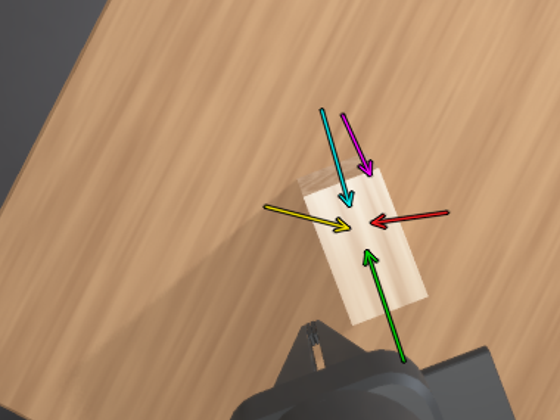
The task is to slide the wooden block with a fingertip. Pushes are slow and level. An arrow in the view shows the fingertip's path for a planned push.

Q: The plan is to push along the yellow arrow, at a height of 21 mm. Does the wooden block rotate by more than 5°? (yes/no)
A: yes
